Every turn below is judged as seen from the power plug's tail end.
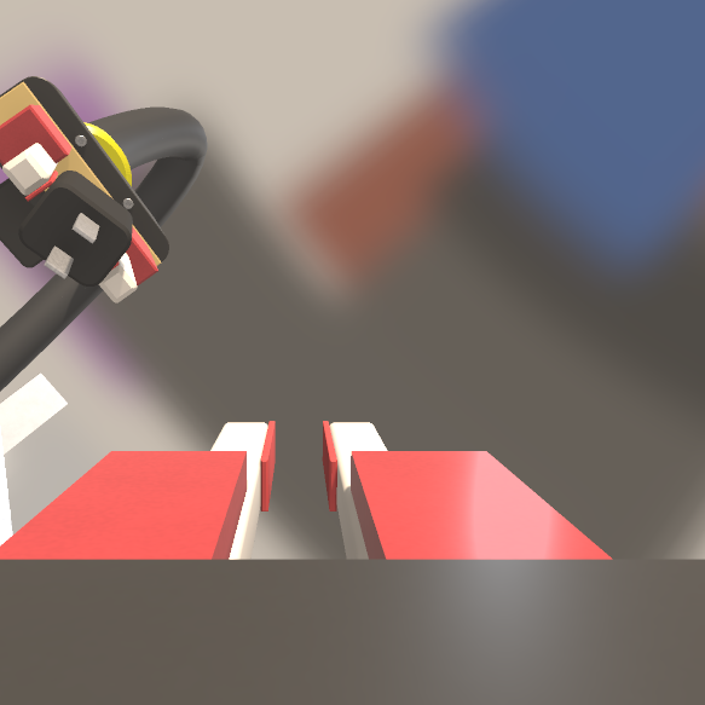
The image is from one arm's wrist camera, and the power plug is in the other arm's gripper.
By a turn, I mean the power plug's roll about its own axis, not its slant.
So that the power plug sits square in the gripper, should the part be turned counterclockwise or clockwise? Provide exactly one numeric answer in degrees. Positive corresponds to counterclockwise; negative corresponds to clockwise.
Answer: 16

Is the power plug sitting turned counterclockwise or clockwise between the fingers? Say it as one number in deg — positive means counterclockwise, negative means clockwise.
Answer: -16

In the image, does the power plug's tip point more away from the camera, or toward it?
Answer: Toward
